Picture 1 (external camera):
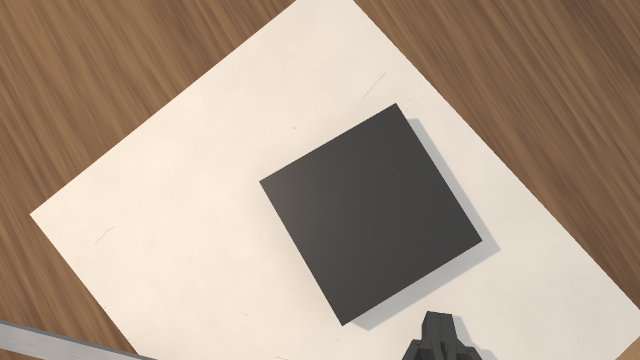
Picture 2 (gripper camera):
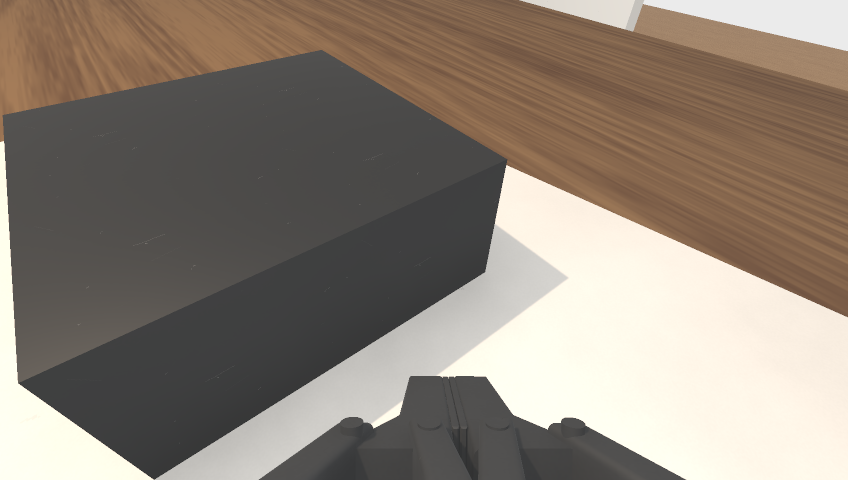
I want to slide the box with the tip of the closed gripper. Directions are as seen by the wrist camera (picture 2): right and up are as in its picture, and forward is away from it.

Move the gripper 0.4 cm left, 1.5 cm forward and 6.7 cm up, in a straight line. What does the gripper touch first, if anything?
The box

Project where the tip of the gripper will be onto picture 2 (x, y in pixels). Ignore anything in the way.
(432, 186)

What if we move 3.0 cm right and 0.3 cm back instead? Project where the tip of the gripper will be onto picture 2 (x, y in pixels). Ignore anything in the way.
(558, 420)

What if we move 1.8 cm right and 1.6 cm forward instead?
(499, 392)

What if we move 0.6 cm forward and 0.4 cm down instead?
(446, 419)

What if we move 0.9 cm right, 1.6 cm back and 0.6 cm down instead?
(489, 467)
